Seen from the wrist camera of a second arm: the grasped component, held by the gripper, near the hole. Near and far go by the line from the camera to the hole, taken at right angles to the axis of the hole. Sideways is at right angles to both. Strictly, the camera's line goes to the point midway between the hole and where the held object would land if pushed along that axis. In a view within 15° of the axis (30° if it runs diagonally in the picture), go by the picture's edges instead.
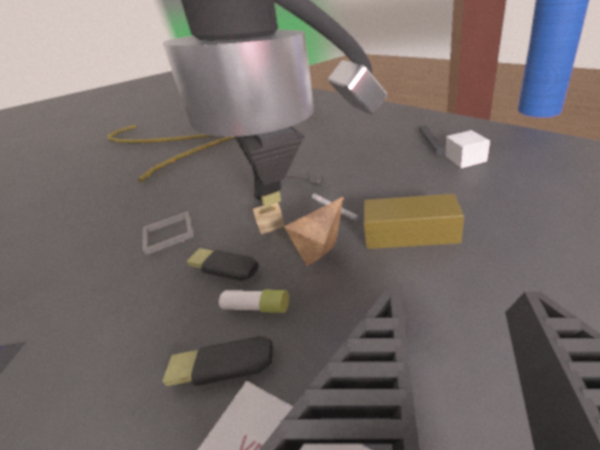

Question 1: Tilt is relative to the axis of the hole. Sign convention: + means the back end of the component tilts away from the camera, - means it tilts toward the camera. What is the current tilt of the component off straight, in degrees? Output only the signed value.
-20

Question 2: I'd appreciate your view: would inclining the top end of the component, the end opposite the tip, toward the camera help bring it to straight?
No

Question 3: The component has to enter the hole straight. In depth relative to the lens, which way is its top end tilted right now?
Toward the lens

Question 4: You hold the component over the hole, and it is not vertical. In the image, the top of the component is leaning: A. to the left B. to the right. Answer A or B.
B

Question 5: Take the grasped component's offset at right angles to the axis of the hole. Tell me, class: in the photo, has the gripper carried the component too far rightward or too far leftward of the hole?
It has carried it too far rightward.

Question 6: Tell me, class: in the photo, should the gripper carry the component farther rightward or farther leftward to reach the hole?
It should carry it farther leftward.
